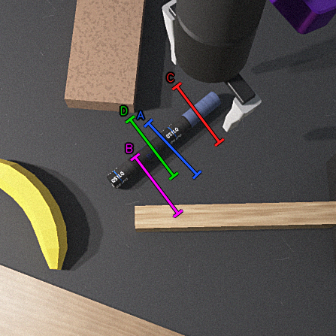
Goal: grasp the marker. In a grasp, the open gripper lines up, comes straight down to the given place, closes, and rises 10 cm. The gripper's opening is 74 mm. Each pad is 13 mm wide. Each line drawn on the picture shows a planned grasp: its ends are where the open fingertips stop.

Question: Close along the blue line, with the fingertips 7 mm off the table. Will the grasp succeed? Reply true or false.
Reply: true
